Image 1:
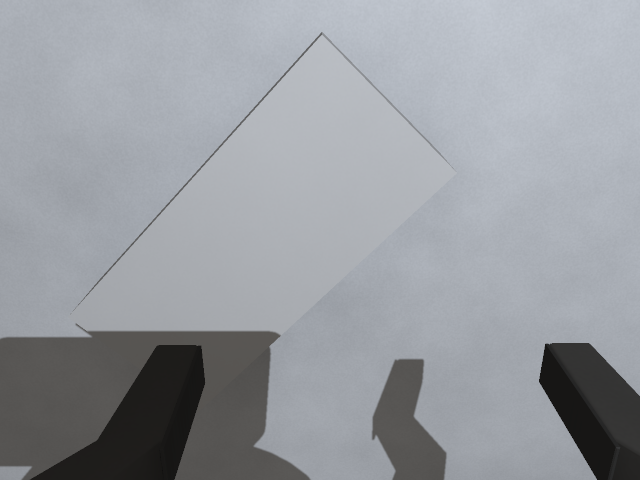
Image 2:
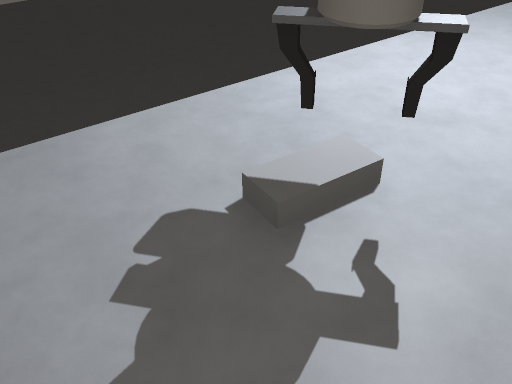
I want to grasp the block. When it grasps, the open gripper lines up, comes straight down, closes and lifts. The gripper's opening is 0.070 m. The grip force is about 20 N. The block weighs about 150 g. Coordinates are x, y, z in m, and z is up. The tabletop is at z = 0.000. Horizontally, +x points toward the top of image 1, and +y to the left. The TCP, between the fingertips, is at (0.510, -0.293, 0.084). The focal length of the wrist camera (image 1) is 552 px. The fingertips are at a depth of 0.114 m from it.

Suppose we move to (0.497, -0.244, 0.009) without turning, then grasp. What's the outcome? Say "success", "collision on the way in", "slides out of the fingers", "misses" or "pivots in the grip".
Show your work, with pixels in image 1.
Open fingertips: (105, 266) and (309, 264)
Their height above the table: 0.009 m
Way in: a finger hits the block at (309, 275).
Answer: collision on the way in
